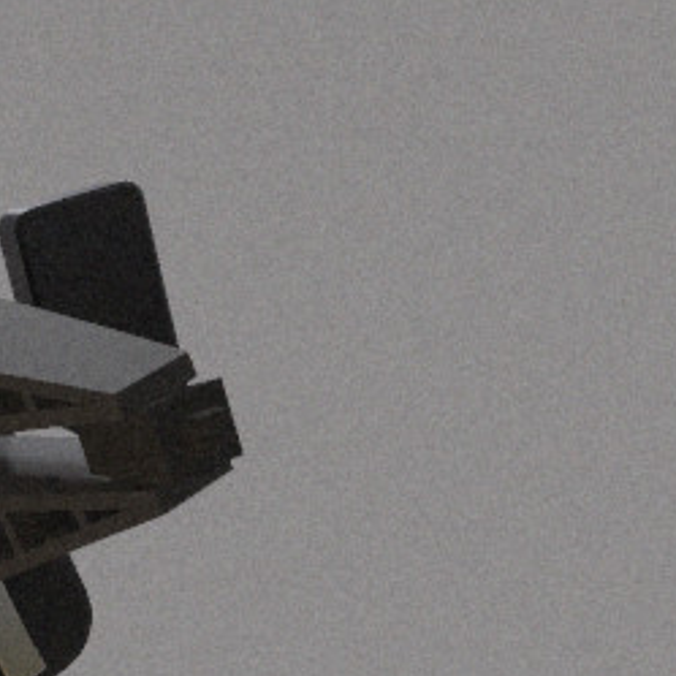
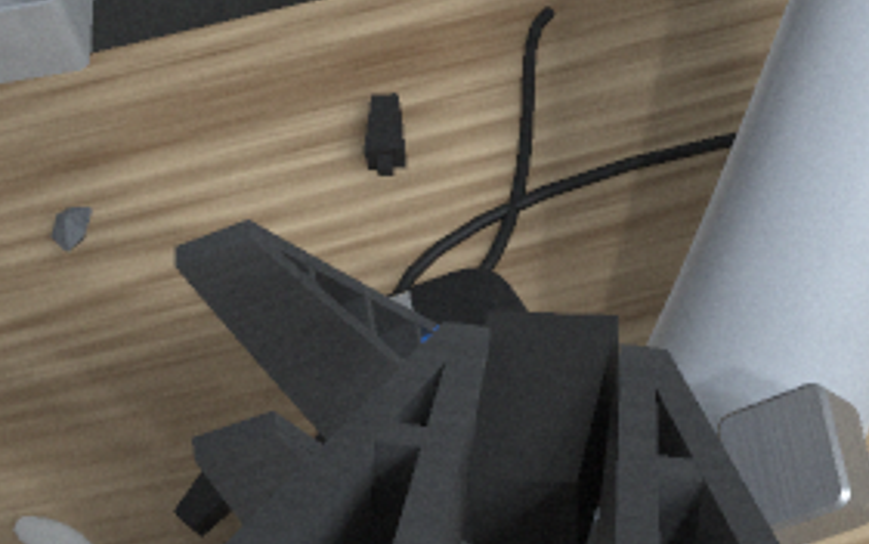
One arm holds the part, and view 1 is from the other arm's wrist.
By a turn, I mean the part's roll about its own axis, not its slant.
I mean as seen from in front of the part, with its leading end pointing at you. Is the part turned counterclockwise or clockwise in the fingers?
Clockwise
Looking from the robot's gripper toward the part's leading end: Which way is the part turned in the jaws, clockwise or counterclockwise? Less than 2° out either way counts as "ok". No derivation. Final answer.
Counterclockwise
